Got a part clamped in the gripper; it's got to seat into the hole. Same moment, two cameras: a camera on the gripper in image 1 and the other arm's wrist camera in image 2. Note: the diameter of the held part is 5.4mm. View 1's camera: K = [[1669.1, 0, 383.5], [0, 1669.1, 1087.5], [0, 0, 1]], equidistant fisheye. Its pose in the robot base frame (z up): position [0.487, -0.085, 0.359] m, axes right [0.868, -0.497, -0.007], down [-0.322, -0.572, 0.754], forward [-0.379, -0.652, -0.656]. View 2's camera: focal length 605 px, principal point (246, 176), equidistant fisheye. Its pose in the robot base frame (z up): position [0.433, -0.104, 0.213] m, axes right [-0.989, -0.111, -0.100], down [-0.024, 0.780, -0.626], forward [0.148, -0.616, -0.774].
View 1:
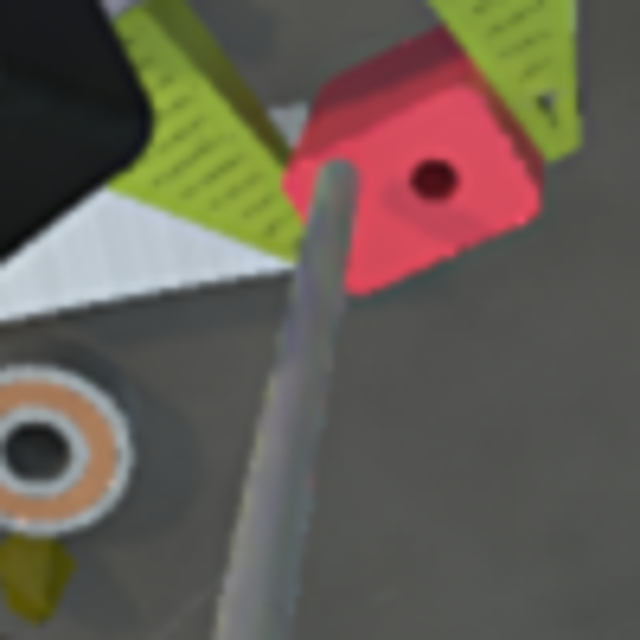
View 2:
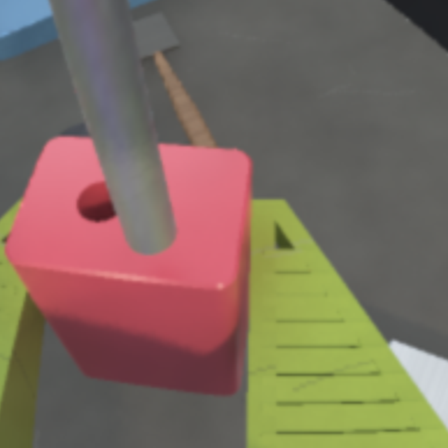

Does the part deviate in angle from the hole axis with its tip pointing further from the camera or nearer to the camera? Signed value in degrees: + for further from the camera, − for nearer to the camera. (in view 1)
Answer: 1
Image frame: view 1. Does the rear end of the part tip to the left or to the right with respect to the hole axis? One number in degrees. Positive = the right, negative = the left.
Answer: 3
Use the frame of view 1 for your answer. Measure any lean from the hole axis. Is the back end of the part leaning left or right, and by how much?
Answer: Right, 3°
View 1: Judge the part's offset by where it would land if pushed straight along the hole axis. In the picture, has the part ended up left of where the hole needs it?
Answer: Yes
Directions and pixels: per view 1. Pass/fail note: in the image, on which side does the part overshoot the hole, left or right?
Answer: Left
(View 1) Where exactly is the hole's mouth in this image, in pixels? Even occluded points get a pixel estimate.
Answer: (435, 180)
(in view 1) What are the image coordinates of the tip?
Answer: (339, 178)
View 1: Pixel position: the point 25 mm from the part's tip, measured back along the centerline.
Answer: (323, 259)
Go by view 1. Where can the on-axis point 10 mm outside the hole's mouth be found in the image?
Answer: (429, 210)
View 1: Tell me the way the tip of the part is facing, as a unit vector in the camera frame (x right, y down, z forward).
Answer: [0.05, -0.78, 0.62]
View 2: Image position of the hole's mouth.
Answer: (101, 201)
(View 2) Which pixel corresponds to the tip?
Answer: (151, 232)
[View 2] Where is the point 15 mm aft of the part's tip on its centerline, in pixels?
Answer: (121, 128)
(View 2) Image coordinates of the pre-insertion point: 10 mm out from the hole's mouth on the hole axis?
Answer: (83, 145)
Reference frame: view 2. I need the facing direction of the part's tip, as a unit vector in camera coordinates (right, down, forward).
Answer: [0.04, 0.64, 0.77]
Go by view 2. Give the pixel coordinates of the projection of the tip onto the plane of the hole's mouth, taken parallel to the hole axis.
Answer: (158, 261)
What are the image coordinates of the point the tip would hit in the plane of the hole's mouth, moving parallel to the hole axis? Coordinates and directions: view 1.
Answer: (345, 162)
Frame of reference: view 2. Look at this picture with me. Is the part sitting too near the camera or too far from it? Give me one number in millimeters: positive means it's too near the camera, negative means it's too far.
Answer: +10.1 mm
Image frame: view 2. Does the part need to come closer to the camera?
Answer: No.
